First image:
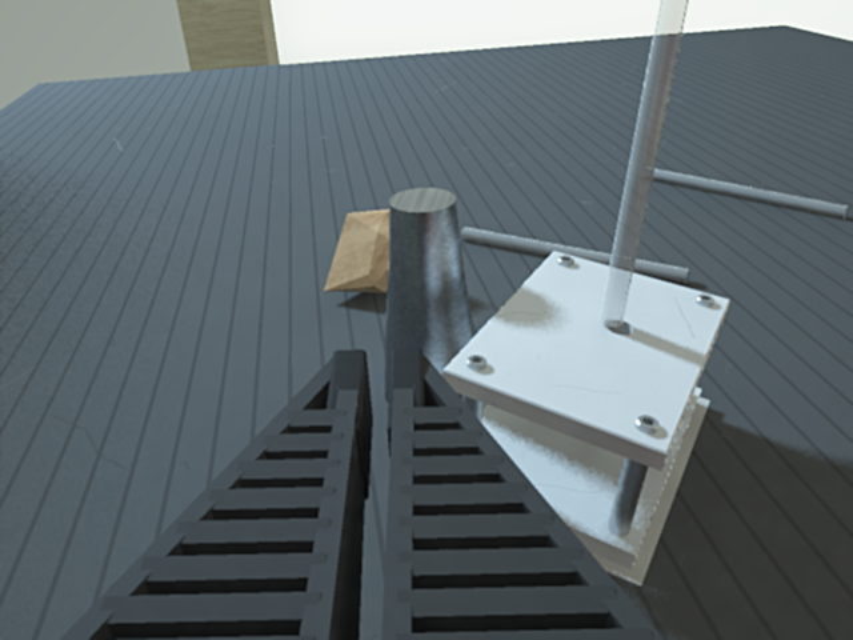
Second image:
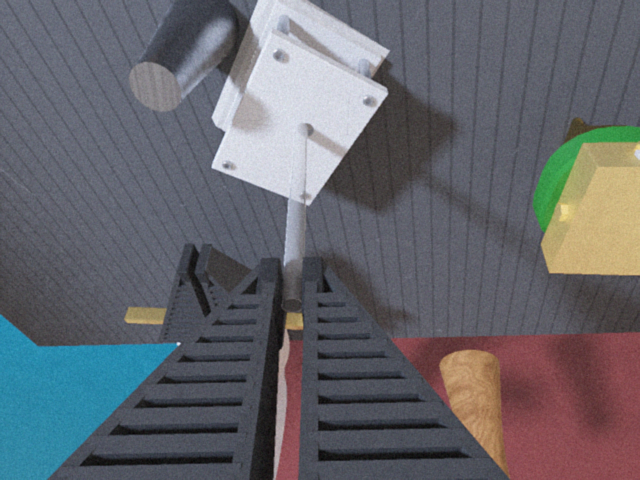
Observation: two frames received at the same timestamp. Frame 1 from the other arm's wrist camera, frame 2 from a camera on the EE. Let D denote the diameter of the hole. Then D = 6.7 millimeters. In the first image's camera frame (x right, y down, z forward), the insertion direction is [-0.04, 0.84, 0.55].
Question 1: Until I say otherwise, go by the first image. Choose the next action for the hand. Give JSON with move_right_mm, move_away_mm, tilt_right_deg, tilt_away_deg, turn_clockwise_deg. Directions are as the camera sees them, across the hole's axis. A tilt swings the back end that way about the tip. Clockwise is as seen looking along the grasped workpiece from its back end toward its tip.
{"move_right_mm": 2.4, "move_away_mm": -0.5, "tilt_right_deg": 1, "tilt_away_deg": -7, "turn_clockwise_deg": 0}
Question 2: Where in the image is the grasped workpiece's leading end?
[611, 321]
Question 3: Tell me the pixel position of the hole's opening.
[620, 327]
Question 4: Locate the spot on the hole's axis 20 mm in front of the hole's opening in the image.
[637, 254]
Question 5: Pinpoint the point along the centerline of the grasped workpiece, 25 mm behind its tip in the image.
[630, 223]
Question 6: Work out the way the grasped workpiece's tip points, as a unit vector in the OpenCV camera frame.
[-0.06, 0.89, 0.44]
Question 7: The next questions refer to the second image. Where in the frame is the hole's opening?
[306, 129]
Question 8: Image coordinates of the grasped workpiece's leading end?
[300, 128]
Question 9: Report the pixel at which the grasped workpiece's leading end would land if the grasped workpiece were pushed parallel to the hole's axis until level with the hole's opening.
[300, 127]
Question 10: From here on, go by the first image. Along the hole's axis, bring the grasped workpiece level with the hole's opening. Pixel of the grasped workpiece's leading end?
[610, 324]
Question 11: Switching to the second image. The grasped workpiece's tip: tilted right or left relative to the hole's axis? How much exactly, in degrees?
Left, 0.6°
